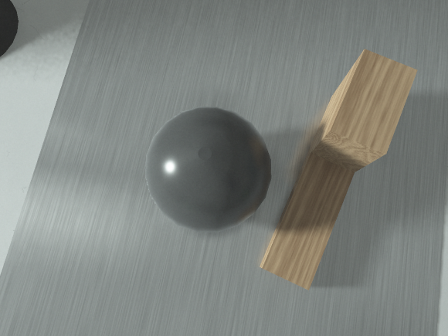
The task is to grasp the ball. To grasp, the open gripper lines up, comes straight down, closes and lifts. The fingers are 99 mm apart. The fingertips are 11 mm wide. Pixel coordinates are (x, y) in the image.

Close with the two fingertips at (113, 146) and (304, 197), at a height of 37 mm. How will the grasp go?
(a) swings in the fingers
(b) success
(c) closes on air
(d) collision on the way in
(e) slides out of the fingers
b
